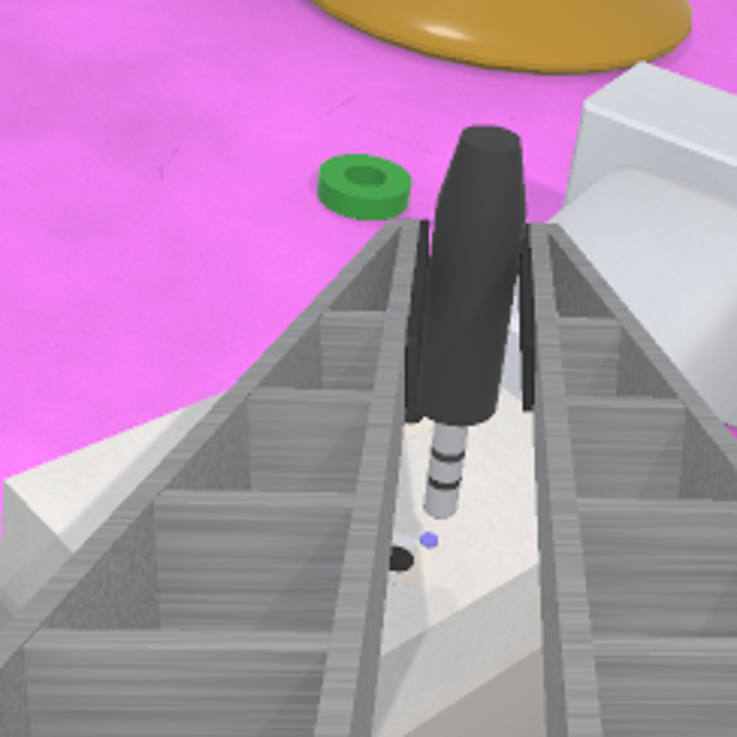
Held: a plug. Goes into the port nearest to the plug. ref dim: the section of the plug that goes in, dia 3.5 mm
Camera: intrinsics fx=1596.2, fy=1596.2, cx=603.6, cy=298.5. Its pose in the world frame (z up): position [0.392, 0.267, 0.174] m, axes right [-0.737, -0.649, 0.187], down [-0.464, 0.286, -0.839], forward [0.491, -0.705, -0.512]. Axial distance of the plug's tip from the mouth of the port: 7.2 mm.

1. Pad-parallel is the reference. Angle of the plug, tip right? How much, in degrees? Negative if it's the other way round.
-5
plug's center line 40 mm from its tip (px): x=486, y=169
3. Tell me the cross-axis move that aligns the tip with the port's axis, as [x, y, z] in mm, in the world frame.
[2.1, 2.5, 0.2]
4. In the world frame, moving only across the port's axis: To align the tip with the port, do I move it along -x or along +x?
+x
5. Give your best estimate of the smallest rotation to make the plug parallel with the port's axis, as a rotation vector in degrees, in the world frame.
[0, -7, 0]
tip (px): x=439, y=512
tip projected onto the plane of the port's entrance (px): x=426, y=561
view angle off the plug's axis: 52°
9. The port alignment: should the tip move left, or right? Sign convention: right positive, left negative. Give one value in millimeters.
-3.2
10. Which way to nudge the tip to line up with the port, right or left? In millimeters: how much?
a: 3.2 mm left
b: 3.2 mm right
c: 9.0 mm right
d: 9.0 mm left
a
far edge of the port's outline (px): x=399, y=546
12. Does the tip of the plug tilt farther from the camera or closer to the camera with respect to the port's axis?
closer
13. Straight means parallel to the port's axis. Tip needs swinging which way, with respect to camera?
Away from the camera.
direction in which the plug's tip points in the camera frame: [-0.16, 0.86, 0.49]
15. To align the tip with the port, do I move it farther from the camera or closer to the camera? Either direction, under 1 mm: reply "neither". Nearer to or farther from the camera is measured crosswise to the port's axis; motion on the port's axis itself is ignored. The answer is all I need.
neither
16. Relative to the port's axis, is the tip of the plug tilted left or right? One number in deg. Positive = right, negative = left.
5
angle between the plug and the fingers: 82°
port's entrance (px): x=396, y=558
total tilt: 7°
